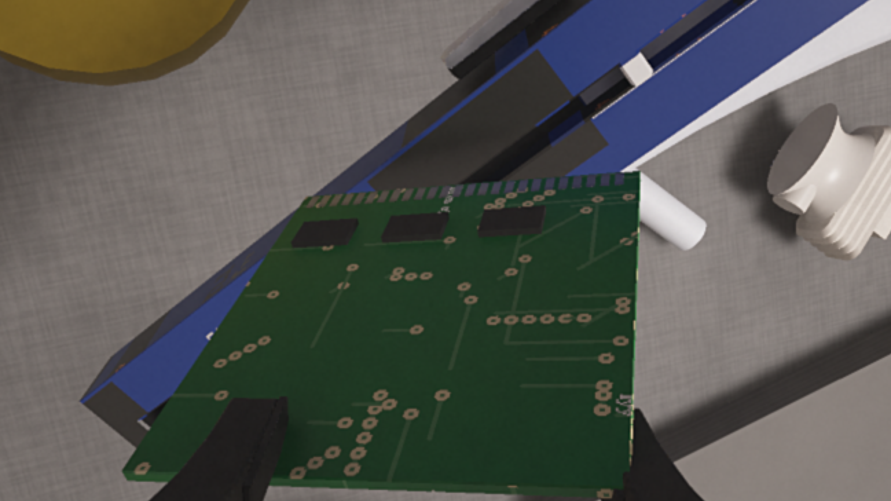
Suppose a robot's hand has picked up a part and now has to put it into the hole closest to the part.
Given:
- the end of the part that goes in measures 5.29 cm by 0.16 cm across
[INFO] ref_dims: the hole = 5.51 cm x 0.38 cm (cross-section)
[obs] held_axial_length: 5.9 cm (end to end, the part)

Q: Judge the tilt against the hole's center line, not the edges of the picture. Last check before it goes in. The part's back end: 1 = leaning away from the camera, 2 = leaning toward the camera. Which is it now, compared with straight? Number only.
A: 1
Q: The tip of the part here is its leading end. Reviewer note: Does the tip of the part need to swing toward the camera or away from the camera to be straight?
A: The tip needs to swing 8° away from the camera.
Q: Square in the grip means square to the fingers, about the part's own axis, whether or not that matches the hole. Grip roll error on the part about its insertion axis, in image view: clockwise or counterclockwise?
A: counterclockwise
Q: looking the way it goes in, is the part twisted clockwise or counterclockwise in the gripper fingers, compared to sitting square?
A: counterclockwise
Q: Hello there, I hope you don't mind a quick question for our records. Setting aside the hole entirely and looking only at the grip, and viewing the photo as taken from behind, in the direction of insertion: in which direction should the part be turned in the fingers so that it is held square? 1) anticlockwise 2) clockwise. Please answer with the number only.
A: 2
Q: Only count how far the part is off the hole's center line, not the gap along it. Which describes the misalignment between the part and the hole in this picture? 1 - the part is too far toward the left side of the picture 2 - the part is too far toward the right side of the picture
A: 1
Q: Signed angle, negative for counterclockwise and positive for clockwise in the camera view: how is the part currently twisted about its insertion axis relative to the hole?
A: 29°
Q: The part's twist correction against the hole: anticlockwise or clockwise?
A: The twist correction is anticlockwise.
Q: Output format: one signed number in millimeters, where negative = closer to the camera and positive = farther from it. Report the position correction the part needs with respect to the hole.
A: 3
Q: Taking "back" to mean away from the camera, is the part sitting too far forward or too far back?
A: too far forward
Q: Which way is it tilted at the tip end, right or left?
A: right
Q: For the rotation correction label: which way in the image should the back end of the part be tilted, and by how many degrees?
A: Right, 10°
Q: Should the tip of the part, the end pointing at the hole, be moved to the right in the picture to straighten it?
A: No
